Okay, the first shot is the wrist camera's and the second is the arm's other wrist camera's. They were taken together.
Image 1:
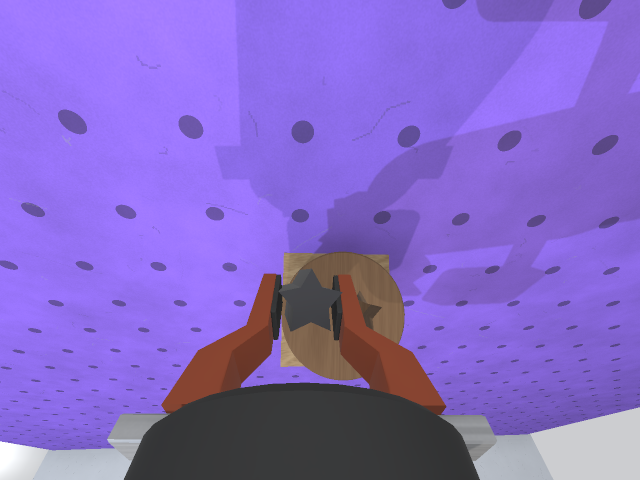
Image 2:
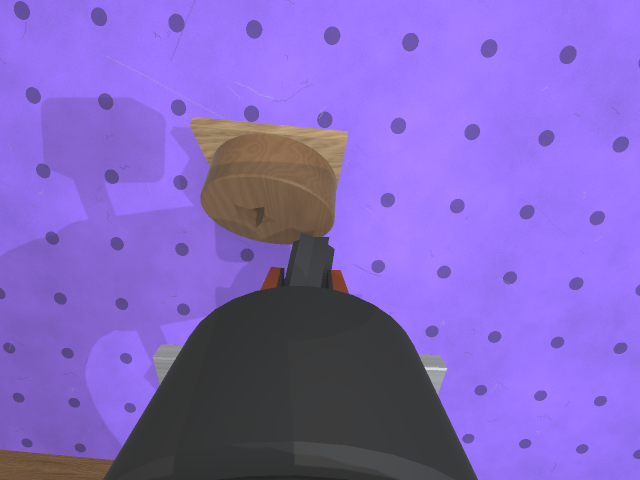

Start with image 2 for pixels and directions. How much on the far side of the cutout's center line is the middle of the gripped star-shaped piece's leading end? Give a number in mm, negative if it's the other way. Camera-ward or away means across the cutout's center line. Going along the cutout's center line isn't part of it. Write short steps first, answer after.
Image 2: tip at (314,242), cutout at (252,216)
Image 1: tip at (299,294), cutout at (360,314)
Let g be the gap along the axis, d the offset away from image 2's camera, and s the offset to the right in image 2
s ≈ 34.4 mm
In image 2 it looks 6.4 mm out along the axis: 0.88 g + 0.46 d - 0.07 s = 6.4
In image 1 it looks 7.3 mm across the axis (down is positive): -0.92 d + 0.39 s = 7.3
Solving: g = 6.5 mm, d = 6.6 mm
=> 6.6
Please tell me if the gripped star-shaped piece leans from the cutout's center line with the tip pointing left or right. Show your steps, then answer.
Tip at (314,242)
20 mm back along its center line: (307,277)
If it were straight, that would be at (311,278)
The difference has a component of 3.4 px left
At about 1.94 px/mm, that's 3.4 / 1.94 = 1.8 mm
Its back end leans asin(1.8 / 20) = 5° that way, so its tip points right
=> right
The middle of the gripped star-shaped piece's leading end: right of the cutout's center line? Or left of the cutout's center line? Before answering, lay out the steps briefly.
Tip at (314,242), cutout at (252,216)
Gap along the axis ≈ 6.4 mm
Pushed straight in, it lands at (315,232)
Its miss has a component of 64.5 px right
Scale that way ≈ 1.88 px/mm
Offset = 64.5 / 1.88 = 34.3 mm
=> right
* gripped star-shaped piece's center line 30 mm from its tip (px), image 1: (307,300)
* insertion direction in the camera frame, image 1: [-0.07, 0.14, 0.99]
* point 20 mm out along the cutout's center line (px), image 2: (244,252)
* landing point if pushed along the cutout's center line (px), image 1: (299,293)
